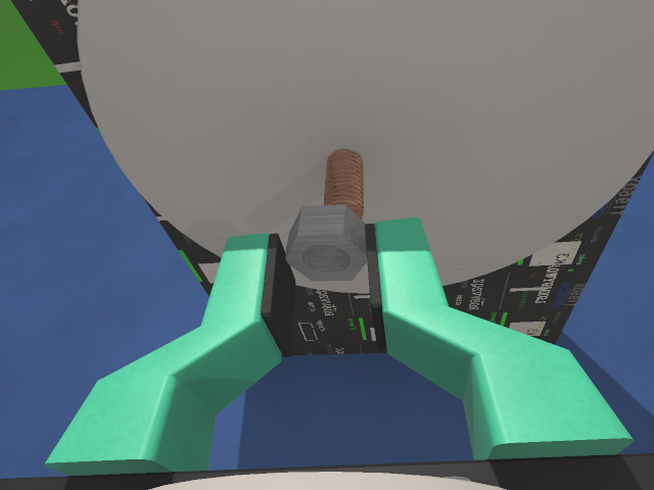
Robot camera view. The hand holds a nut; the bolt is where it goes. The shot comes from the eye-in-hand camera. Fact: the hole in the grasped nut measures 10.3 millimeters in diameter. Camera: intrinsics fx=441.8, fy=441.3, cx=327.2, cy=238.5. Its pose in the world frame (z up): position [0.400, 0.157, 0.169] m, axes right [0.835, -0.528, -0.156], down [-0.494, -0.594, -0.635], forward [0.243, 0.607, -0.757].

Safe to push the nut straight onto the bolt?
Not yet. Swing the nut's tail end 3° right, pivoting on its leading end. Shift the nut 3.0 mm right and 3.6 mm to the far side. Then slide it straight on.

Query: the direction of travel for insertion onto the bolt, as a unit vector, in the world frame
[0.57, 0.82, 0.00]

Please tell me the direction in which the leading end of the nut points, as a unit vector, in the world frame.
[0.61, 0.79, 0.00]
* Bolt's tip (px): [343, 214]
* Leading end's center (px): [329, 229]
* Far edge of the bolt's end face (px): [342, 227]
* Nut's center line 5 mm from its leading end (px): [327, 246]
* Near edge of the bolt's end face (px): [344, 200]
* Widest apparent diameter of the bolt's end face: 40 px
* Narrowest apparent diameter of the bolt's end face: 27 px
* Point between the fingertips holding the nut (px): [327, 253]
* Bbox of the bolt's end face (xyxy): [323, 200, 363, 227]
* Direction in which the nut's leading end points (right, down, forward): [0.09, -0.77, 0.63]

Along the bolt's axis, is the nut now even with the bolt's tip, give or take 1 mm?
No
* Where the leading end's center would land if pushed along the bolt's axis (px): [331, 203]
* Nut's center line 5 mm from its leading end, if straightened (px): [328, 246]
